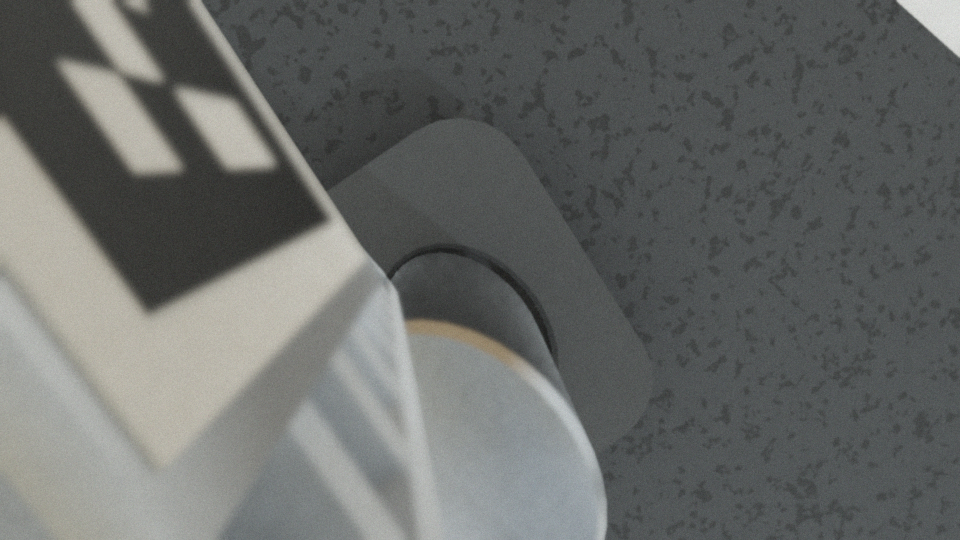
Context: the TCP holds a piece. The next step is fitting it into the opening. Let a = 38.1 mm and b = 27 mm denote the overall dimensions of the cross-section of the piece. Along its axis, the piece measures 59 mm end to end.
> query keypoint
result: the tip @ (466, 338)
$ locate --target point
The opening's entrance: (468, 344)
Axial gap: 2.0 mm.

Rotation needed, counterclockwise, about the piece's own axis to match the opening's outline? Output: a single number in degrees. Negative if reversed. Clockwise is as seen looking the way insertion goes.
-4
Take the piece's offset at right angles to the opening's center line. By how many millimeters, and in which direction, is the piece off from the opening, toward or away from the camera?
1.9 mm toward the camera
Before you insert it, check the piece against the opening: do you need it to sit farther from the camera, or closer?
Farther
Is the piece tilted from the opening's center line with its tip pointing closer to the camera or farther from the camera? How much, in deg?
3° farther
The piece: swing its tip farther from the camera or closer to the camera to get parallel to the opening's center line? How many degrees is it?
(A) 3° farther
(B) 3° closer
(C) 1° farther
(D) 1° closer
B
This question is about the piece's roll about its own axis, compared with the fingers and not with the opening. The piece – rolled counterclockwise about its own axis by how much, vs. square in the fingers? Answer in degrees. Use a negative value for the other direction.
6
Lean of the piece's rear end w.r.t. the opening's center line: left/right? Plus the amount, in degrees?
5° left
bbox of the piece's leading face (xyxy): [391, 258, 539, 416]
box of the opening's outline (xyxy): [380, 248, 553, 434]
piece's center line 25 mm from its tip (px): (465, 379)
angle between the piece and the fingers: 1°
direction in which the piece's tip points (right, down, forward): [-0.02, -0.15, 0.99]
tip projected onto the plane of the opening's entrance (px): (465, 336)
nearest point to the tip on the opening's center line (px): (469, 347)
